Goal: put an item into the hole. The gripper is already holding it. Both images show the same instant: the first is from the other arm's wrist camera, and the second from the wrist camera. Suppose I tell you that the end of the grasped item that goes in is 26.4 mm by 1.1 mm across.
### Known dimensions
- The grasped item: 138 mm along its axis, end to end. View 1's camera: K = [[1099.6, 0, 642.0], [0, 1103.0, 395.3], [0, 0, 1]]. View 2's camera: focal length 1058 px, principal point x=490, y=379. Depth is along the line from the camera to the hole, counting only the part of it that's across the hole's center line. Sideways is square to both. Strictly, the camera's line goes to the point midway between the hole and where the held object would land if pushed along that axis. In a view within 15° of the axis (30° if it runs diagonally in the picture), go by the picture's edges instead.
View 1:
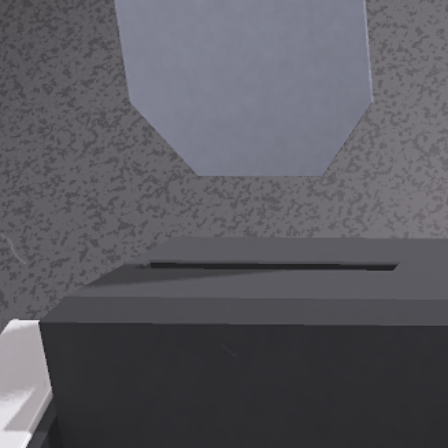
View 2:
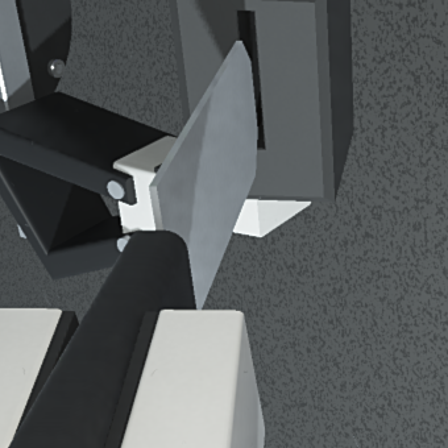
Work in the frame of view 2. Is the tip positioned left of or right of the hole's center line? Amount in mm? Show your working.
Tip at x=253, y=96, hole at x=251, y=82
Gap along the axis ≈ 9.8 mm
Pushed straight in, it lands at x=261, y=80
Its miss has a component of 8.0 px right
Scale that way ≈ 5.11 px/mm
Offset = 8.0 / 5.11 = 1.6 mm
So: 1.6 mm right
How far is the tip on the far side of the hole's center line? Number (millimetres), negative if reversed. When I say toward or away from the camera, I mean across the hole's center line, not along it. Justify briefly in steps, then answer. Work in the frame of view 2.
View 2: tip at x=253, y=96, hole at x=251, y=82
View 1: tip at x=260, y=175, hole at x=269, y=265
Let g be the gap along the axis, d the offset away from view 2's camera, and s the offset to the right in view 2
s ≈ 1.6 mm
In view 2 it looks 2.2 mm out along the axis: 0.37 g + 0.93 d - 0.01 s = 2.2
In view 1 it looks 10.0 mm out along the axis: 0.97 g - 0.18 d + 0.15 s = 10.0
Solving: g = 9.8 mm, d = -1.5 mm
So: -1.5
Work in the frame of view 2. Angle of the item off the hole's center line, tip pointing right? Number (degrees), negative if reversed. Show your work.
Tip at x=253, y=96
50 mm back along its center line: x=202, y=201
If it were straight, that would be at x=198, y=202
The difference has a component of 3.3 px right
At about 6.61 px/mm, that's 3.3 / 6.61 = 0.5 mm
Its tail end leans asin(0.5 / 50) = 1° that way, so its tip points left
So: -1
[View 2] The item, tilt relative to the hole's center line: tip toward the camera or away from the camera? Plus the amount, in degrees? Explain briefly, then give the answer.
Tip at x=253, y=96
50 mm back along its center line: x=202, y=201
If it were straight, that would be at x=198, y=202
The difference has a component of 2.4 px toward the camera
At about 5.55 px/mm, that's 2.4 / 5.55 = 0.4 mm
Its tail end leans asin(0.4 / 50) = 0° that way
So: 0°
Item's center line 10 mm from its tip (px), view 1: x=250, y=83
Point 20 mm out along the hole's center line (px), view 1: x=247, y=83
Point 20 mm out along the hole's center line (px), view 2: x=232, y=116
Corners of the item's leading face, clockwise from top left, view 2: x=248, y=61, x=250, y=61, x=257, y=130, x=255, y=130
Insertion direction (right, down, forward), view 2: [-0.01, -0.56, 0.83]
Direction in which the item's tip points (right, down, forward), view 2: [-0.02, -0.56, 0.83]
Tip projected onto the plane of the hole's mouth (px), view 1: x=271, y=260
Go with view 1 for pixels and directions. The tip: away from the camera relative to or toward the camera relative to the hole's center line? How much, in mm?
2.1 mm away
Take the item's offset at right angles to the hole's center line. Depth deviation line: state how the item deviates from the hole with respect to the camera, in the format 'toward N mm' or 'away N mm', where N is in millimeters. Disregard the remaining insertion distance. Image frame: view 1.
away 2.1 mm
